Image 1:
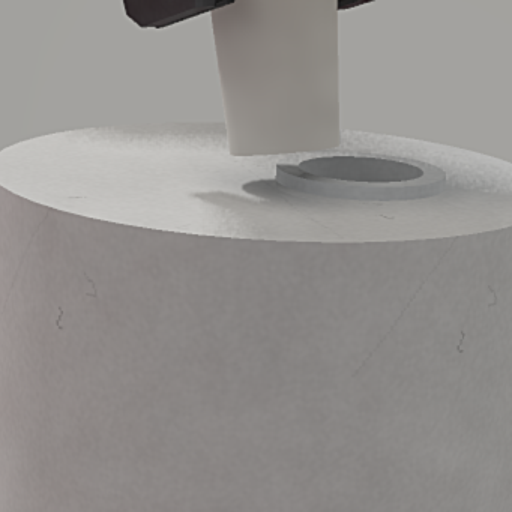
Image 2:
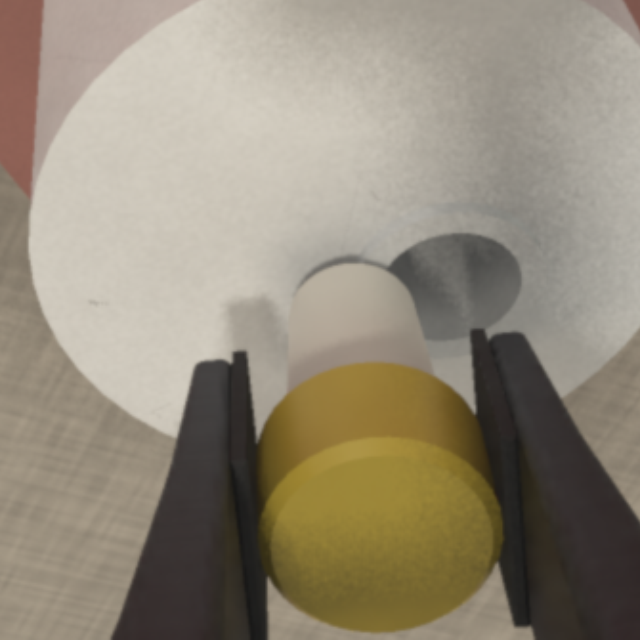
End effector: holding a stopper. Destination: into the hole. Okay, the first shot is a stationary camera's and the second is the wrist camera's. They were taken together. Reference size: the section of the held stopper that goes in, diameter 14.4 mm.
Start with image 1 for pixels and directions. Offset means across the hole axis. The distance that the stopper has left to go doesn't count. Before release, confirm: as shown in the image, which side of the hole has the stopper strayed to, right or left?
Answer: Left
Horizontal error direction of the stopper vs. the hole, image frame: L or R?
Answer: L
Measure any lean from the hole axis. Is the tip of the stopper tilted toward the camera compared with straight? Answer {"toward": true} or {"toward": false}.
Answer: {"toward": true}
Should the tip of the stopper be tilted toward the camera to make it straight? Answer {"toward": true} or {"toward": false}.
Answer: {"toward": false}
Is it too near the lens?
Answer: Yes
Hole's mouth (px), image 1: (361, 168)
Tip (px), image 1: (284, 150)
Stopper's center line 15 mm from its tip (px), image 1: (274, 17)
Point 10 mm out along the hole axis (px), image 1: (367, 84)
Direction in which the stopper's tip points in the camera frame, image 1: [0.08, 0.97, 0.24]
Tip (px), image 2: (352, 317)
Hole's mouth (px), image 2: (450, 288)
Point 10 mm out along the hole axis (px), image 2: (470, 361)
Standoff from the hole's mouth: 3 mm
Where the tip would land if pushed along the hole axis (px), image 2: (348, 298)
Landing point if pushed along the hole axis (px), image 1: (283, 173)
